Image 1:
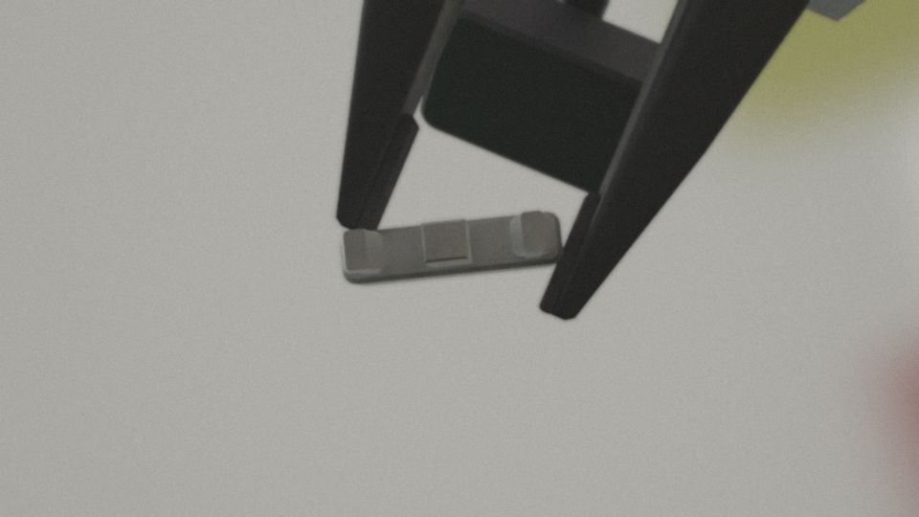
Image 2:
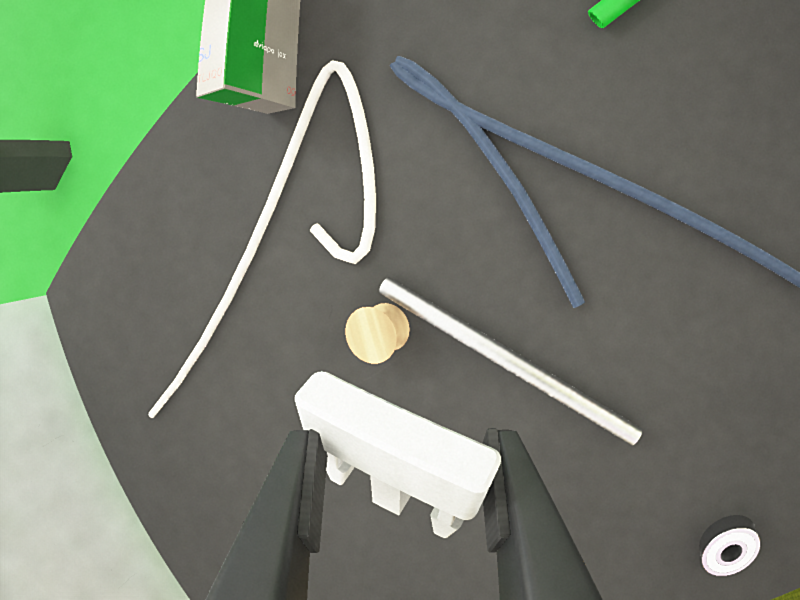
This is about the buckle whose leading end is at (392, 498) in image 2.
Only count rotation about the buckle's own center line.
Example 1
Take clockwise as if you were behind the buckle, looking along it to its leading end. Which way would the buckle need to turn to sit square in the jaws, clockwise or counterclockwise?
counterclockwise
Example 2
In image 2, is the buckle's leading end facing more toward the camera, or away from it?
away
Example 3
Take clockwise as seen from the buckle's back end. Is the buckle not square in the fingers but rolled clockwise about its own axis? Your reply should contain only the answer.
yes
